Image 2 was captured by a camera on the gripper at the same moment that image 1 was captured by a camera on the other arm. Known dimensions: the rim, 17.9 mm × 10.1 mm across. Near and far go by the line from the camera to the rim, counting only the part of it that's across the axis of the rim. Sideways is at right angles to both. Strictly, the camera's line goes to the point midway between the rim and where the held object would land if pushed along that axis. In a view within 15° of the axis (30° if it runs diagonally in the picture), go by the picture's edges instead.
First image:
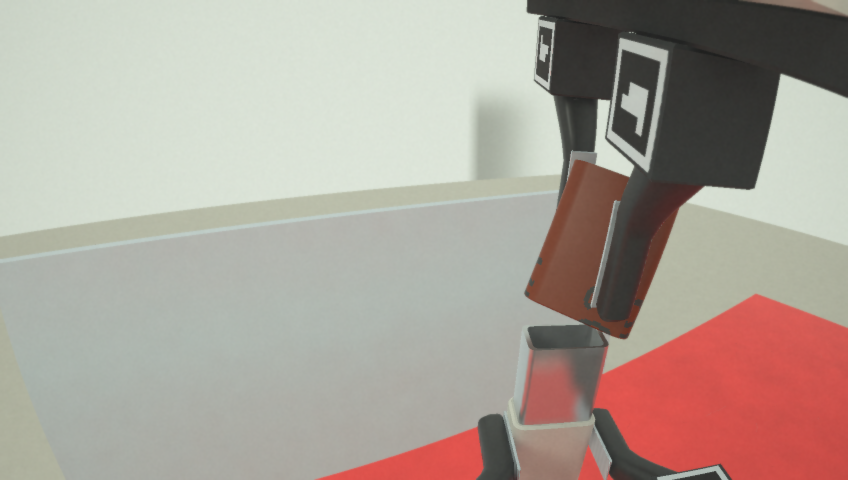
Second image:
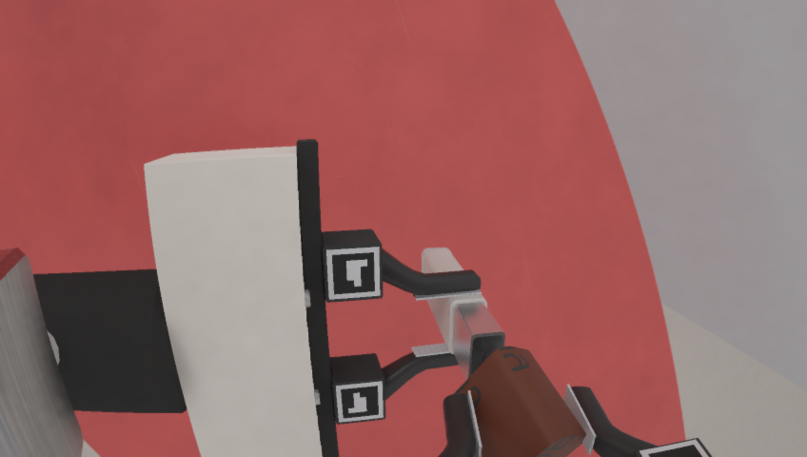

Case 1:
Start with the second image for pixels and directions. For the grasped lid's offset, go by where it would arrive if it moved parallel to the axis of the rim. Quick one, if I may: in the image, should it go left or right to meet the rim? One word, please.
right
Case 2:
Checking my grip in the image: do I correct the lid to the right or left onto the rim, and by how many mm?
Right, 1 mm
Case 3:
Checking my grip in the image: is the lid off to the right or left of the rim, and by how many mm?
Left, 1 mm
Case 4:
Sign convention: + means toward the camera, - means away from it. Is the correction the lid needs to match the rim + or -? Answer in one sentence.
The correction is +.
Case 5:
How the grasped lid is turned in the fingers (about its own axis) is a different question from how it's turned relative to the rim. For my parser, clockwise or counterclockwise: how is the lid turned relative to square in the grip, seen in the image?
clockwise
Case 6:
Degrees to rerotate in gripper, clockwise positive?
-35.5°
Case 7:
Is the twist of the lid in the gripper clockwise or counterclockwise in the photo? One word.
clockwise
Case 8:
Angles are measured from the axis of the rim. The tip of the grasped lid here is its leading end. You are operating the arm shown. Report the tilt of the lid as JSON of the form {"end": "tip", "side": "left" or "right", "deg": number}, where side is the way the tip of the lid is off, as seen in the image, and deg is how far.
{"end": "tip", "side": "left", "deg": 1.9}
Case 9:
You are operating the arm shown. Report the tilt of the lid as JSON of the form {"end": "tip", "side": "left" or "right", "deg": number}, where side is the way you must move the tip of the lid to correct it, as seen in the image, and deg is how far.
{"end": "tip", "side": "right", "deg": 1.9}
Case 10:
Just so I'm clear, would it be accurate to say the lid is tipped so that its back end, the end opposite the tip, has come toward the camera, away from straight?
No
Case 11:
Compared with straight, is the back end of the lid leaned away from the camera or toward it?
Away from the camera
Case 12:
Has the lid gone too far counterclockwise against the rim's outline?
No
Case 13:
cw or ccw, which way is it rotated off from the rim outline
cw
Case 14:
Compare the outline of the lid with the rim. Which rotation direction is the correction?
Counterclockwise
